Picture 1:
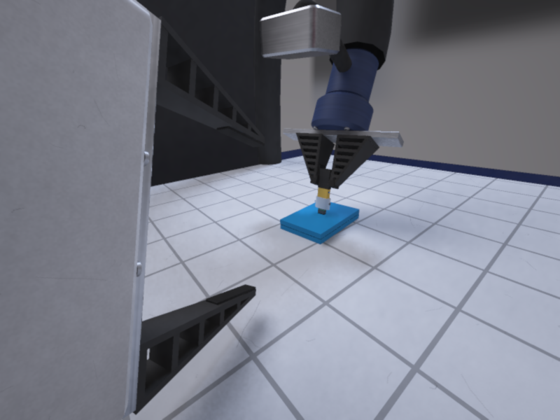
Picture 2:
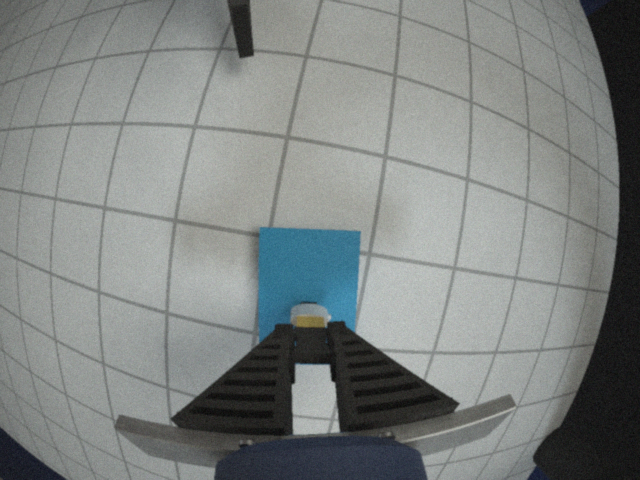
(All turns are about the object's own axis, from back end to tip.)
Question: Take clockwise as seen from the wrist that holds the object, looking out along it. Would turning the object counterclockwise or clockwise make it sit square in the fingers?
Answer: counterclockwise

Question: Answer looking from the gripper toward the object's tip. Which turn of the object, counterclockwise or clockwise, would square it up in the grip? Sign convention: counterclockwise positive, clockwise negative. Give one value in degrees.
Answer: 6.0

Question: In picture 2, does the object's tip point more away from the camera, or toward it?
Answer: away

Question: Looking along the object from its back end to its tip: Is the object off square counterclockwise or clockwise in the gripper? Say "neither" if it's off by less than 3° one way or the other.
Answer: clockwise
